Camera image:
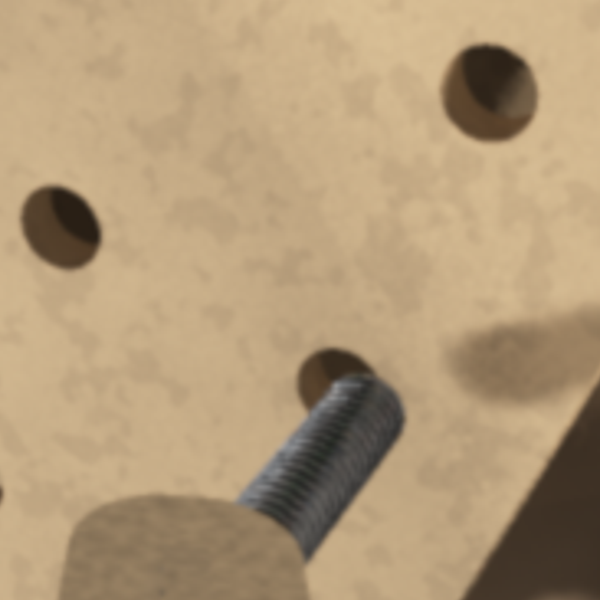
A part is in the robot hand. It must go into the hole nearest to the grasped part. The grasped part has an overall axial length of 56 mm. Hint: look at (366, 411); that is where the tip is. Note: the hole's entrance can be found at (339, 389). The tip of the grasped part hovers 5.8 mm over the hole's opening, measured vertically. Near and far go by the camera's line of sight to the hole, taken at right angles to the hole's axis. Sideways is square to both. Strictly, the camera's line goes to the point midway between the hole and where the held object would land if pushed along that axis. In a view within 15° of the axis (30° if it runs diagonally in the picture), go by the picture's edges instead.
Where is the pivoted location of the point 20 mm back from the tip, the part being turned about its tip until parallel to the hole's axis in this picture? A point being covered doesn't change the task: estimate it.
(288, 517)
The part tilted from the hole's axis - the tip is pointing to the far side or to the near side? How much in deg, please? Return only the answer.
far side, 3.6 degrees
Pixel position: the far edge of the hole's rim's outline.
(316, 420)
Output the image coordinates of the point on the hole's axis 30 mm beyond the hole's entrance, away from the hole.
(217, 545)
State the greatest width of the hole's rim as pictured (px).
91 px
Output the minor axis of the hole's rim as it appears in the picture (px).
77 px
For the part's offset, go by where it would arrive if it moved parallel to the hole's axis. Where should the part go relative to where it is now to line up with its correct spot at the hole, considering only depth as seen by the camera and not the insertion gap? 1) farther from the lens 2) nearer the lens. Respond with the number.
1
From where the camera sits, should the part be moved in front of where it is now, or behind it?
behind
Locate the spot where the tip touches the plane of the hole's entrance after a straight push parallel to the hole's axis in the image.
(387, 384)
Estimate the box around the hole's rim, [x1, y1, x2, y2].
[296, 347, 382, 430]
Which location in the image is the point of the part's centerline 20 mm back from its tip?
(292, 504)
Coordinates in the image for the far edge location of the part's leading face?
(344, 440)
